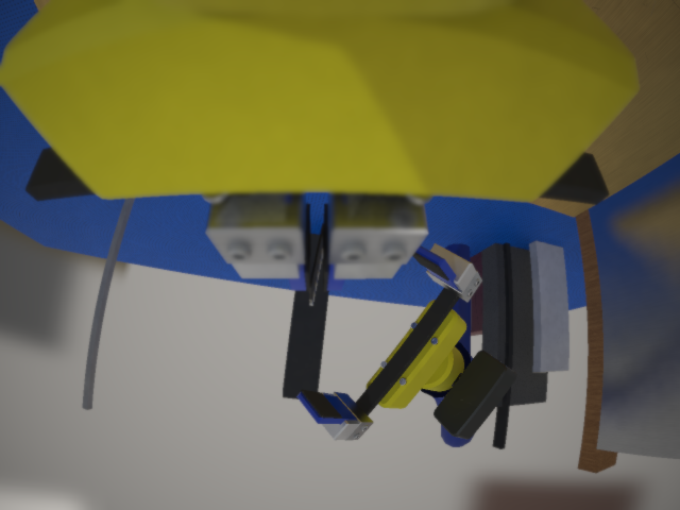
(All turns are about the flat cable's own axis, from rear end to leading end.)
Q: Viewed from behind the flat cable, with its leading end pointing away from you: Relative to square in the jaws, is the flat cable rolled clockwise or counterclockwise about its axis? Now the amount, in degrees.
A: clockwise, 11°
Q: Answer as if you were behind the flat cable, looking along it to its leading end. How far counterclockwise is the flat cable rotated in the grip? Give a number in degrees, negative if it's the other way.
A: -11
